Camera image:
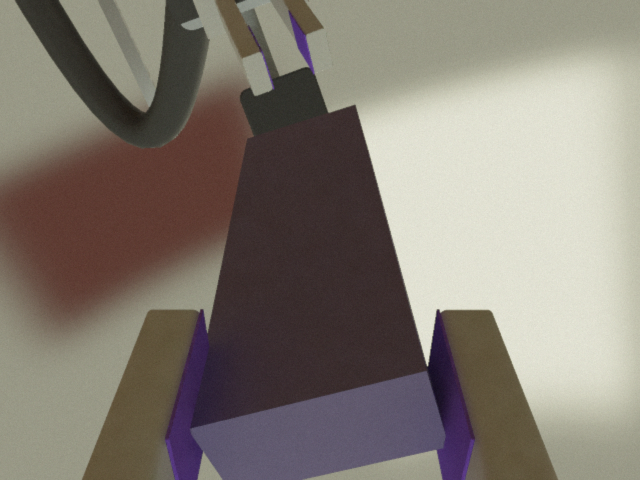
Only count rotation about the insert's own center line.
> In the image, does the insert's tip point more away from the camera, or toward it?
Away
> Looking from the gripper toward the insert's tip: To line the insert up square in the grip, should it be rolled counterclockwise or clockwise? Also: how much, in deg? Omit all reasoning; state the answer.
18° clockwise
